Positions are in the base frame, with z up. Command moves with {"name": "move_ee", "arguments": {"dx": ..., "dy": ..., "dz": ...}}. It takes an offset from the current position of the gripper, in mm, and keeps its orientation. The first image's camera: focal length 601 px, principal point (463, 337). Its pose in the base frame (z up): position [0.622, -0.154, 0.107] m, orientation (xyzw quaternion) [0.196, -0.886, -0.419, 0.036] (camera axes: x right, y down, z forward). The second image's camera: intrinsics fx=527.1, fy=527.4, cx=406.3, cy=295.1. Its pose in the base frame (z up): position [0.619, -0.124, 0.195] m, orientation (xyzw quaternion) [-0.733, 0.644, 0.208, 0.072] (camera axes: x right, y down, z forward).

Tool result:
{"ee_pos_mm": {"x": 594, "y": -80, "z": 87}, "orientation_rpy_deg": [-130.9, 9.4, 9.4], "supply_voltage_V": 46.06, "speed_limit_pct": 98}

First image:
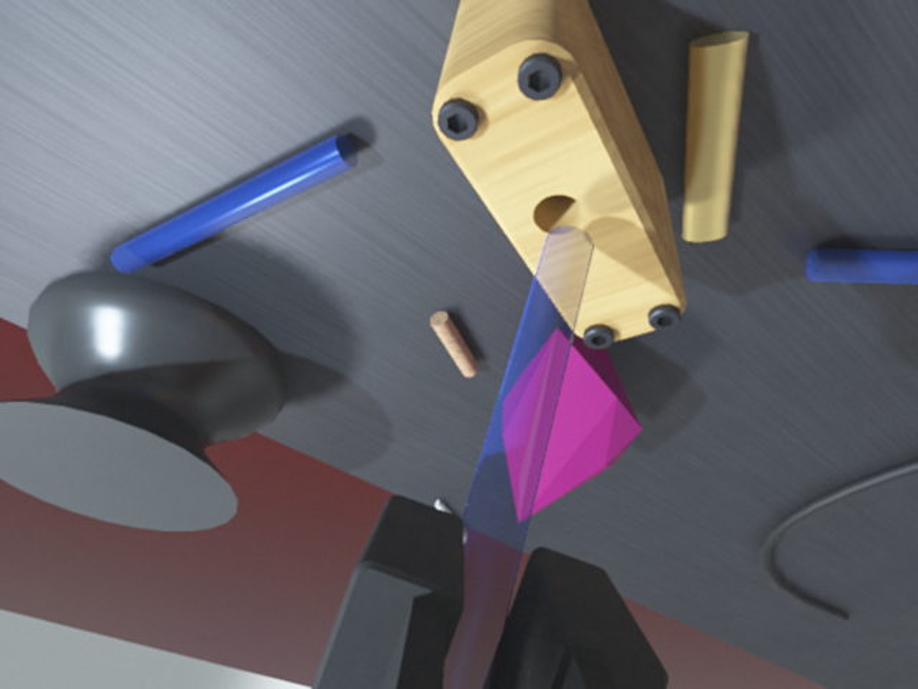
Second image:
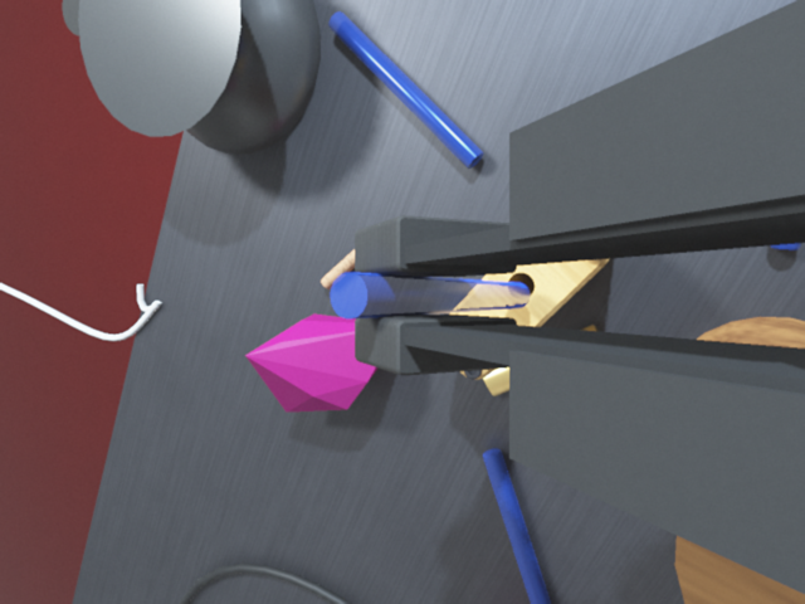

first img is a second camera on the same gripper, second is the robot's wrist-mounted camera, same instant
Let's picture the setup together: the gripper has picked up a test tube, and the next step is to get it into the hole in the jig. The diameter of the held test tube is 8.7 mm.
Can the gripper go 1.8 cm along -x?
{"name": "move_ee", "arguments": {"dx": -18, "dy": 0, "dz": 0}}
